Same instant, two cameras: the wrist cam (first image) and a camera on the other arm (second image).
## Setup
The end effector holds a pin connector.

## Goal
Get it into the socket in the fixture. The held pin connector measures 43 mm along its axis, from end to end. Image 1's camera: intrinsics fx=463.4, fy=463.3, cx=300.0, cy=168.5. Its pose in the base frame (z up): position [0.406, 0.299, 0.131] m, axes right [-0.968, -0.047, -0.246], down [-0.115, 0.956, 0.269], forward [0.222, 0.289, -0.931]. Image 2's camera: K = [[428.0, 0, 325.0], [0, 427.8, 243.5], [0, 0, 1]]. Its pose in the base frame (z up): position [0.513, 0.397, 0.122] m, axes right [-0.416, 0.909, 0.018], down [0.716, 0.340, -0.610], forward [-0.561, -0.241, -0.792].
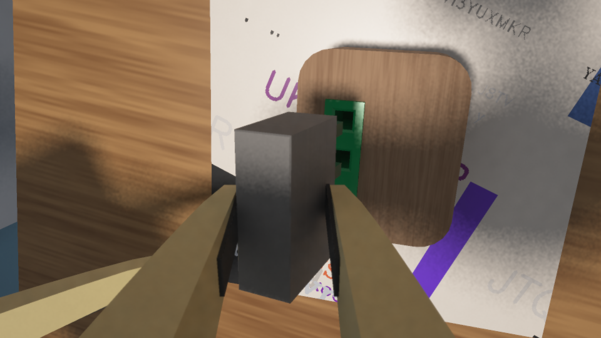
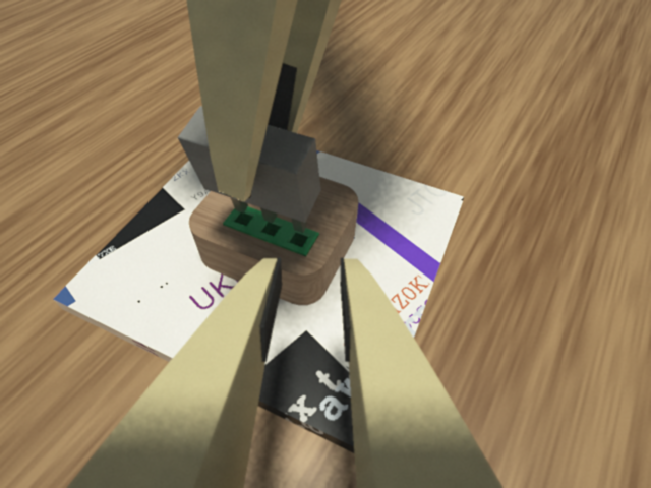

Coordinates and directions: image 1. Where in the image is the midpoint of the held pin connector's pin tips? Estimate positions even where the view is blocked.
[335, 168]
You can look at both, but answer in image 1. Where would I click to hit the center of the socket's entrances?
[340, 159]
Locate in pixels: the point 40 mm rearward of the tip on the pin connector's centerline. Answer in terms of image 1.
[269, 214]
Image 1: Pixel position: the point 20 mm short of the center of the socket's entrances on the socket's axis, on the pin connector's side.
[327, 178]
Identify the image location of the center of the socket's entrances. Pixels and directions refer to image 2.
[270, 227]
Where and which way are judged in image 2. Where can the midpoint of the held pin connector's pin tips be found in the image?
[270, 217]
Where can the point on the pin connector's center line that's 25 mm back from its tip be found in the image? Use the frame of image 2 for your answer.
[257, 176]
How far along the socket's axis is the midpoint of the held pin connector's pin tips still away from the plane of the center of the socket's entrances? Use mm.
6.6 mm
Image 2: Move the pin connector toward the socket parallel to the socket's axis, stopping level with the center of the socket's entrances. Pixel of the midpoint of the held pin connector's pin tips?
[272, 229]
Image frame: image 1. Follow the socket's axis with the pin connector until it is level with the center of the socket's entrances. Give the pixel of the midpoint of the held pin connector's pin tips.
[339, 162]
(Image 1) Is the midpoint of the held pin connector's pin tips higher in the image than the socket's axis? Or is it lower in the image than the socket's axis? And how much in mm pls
Lower, 0.8 mm
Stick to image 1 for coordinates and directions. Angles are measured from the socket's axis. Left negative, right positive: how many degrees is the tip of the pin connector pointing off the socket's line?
11°
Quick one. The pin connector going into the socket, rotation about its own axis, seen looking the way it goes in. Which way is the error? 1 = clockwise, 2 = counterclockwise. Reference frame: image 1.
2
